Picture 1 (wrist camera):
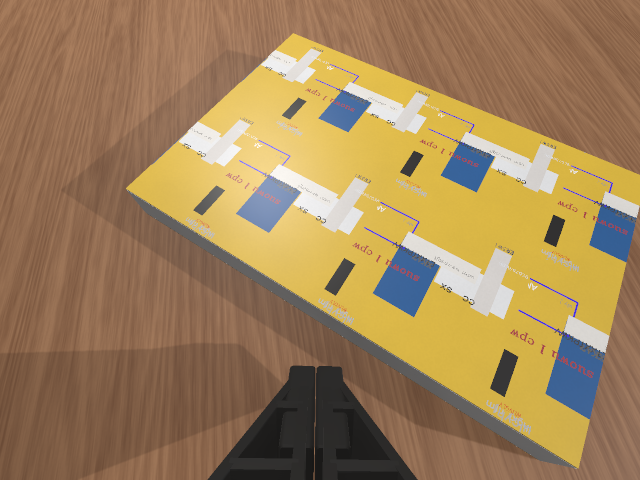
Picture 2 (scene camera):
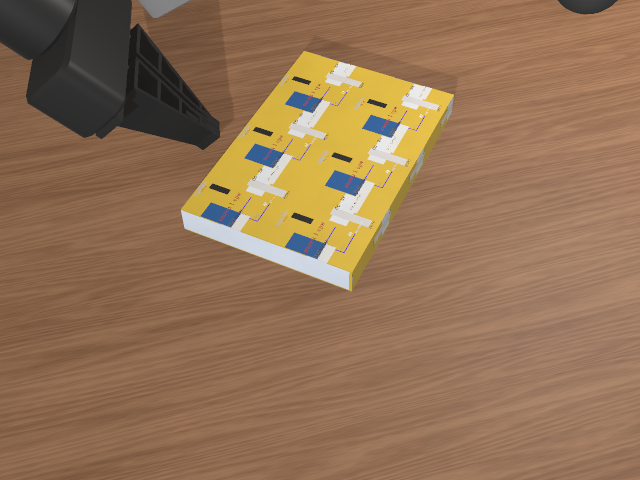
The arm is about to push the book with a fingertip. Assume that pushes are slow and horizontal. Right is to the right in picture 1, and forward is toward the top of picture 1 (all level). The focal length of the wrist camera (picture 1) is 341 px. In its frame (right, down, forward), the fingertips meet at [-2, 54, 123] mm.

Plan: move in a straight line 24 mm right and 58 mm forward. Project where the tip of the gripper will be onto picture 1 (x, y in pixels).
[371, 245]

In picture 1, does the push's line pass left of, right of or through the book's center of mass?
Through it

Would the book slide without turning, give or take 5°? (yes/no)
yes
